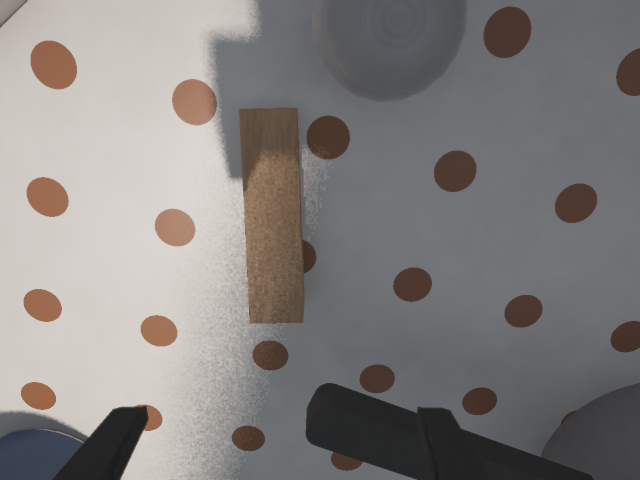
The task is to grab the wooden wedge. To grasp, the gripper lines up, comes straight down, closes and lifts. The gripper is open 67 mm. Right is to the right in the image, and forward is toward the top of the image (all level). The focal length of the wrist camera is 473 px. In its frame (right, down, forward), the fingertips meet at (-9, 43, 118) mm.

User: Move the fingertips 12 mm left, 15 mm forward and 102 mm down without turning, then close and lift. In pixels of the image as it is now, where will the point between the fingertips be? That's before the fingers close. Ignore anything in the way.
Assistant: (272, 218)

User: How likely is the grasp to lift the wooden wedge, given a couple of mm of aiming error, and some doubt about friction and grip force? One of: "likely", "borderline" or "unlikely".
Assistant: borderline

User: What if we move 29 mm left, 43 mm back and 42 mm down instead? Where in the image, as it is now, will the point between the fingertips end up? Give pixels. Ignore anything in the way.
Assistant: (215, 422)

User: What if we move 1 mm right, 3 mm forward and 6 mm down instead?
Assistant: (289, 386)
